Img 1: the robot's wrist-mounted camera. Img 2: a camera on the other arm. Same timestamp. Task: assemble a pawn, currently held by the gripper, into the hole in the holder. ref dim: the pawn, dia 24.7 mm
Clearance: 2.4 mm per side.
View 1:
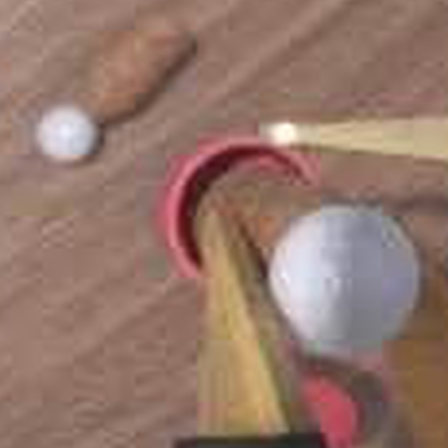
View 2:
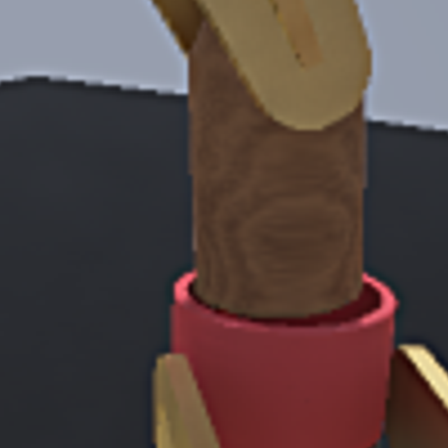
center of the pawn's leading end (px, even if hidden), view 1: [255, 225]
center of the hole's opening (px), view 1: [248, 217]
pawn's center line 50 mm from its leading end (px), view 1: [327, 270]
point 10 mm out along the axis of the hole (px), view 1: [258, 220]
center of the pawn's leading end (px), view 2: [278, 288]
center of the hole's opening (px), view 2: [285, 291]
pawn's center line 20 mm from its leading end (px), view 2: [277, 156]
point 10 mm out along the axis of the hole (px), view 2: [289, 226]
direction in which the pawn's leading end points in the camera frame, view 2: [0.06, 0.96, 0.29]
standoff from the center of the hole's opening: 1.0 mm
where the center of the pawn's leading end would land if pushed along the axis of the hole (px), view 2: [278, 295]
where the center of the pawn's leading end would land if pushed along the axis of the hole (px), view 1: [254, 225]

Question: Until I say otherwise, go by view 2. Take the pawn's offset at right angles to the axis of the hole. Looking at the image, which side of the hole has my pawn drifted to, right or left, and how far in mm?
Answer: Left, 1.1 mm

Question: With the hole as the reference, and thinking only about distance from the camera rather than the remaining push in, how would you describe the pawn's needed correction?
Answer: Further from the camera

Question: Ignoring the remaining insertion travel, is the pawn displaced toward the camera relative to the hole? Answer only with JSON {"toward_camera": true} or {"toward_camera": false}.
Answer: {"toward_camera": true}

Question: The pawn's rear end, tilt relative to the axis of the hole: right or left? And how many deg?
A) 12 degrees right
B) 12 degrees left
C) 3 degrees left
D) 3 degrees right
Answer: C

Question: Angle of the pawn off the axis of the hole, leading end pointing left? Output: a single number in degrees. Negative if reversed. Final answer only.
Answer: -3

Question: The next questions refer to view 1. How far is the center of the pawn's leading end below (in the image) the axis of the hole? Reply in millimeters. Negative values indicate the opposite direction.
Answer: 1.6
